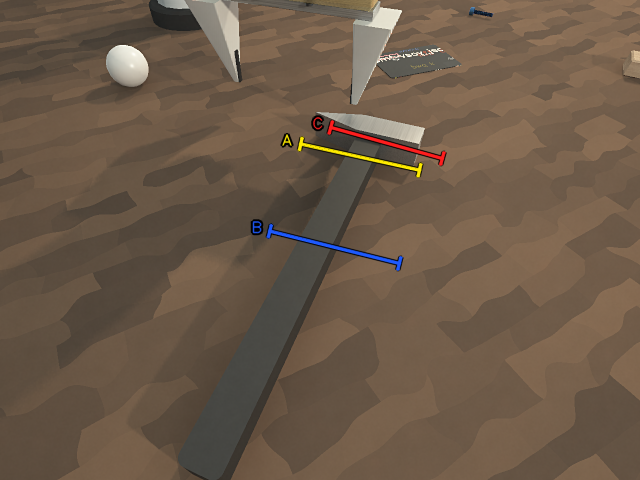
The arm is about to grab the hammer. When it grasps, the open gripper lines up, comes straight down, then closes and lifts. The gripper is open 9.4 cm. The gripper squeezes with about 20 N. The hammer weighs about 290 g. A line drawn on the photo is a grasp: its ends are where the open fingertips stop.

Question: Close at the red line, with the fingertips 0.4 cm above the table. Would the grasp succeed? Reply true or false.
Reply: false
